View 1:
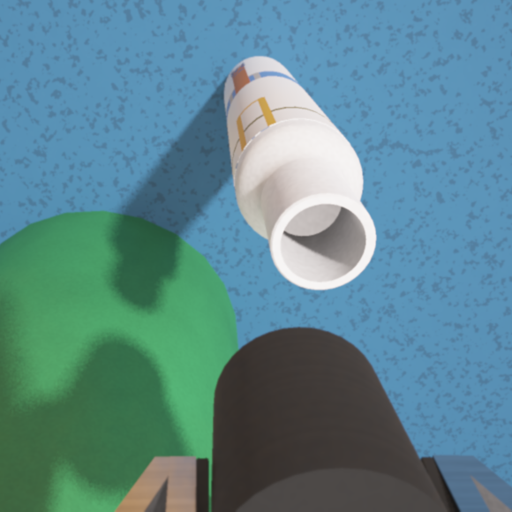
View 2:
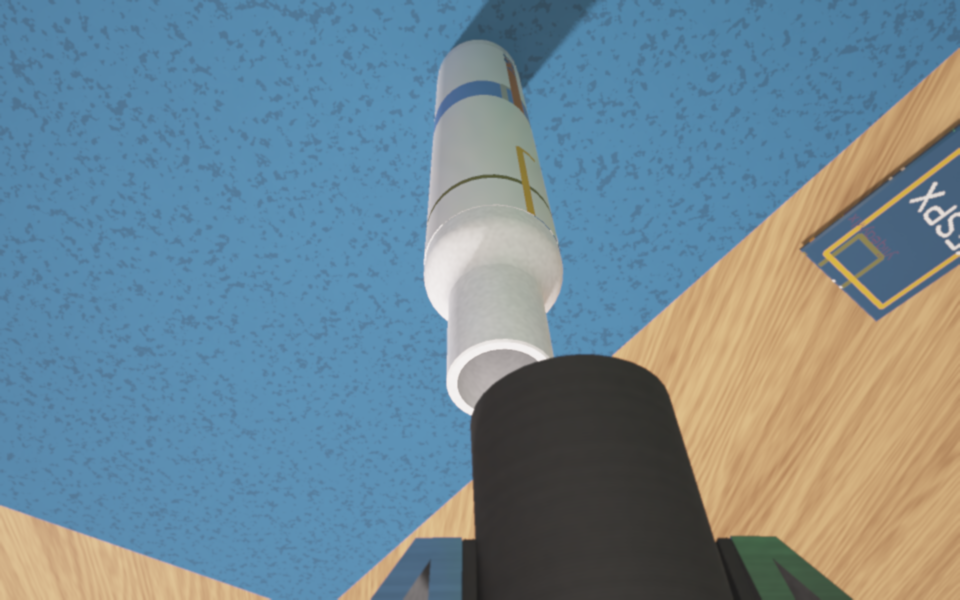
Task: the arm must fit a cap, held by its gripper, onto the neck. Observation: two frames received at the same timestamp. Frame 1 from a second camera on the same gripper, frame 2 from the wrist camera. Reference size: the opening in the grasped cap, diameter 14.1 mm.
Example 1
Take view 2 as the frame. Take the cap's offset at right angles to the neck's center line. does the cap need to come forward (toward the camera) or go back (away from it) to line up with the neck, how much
back, 10 mm

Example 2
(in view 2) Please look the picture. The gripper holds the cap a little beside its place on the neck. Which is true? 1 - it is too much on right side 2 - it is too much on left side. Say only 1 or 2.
1

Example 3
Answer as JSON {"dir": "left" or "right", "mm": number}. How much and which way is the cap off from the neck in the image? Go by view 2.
{"dir": "right", "mm": 6}

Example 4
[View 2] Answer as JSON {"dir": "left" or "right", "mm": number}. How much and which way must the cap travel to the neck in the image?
{"dir": "left", "mm": 6}

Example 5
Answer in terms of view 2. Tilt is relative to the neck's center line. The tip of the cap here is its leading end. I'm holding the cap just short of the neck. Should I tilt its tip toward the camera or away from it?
Away from the camera.
